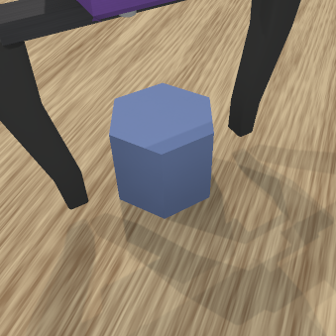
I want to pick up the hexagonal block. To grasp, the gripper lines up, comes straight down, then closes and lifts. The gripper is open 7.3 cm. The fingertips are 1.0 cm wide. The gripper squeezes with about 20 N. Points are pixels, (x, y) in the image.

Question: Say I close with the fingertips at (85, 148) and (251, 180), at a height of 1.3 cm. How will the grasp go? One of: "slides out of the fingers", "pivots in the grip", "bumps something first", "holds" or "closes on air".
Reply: holds
